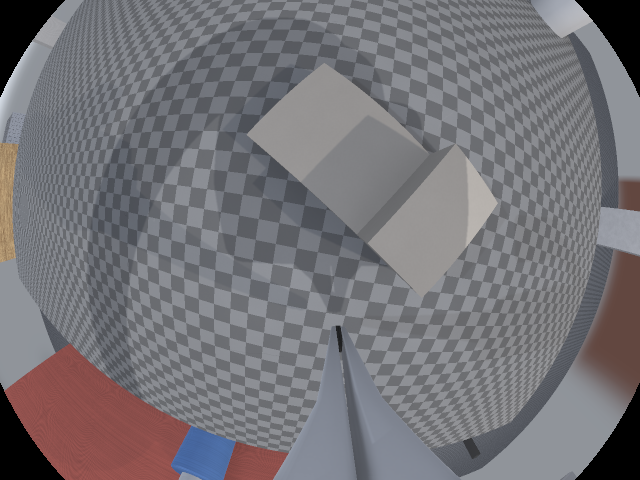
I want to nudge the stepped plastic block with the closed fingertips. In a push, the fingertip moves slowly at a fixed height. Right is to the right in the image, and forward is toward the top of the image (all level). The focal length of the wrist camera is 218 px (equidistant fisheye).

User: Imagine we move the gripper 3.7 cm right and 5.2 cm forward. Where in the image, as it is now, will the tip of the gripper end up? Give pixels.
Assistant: (418, 227)

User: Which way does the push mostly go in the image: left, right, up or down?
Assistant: up

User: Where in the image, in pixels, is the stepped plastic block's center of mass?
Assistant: (385, 181)

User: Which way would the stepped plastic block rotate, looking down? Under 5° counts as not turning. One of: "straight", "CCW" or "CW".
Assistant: CCW
